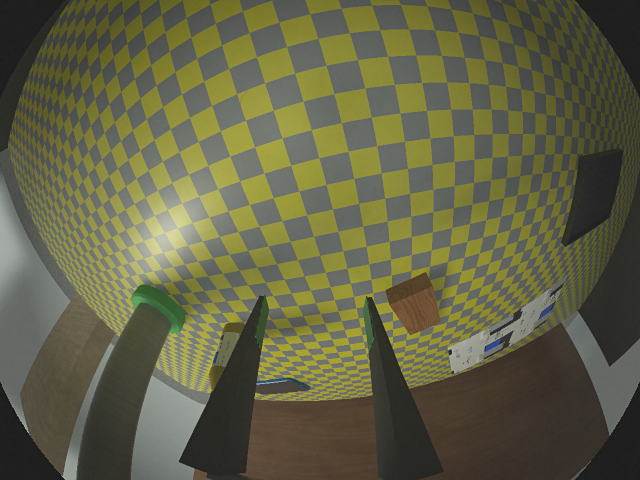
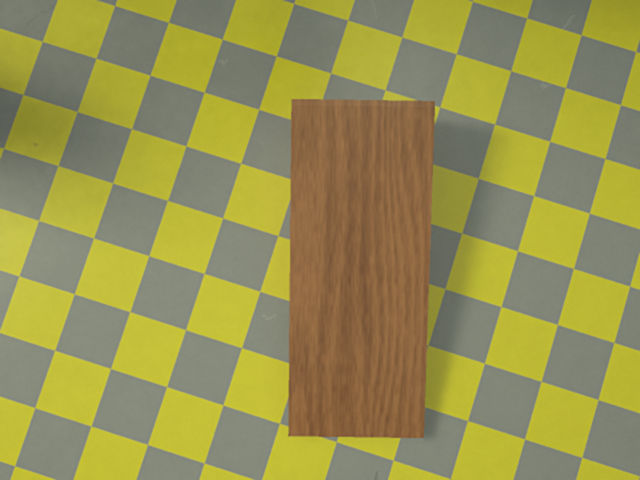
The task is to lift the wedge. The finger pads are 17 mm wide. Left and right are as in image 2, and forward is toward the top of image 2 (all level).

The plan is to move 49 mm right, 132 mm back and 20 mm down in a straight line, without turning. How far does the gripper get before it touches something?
All the way
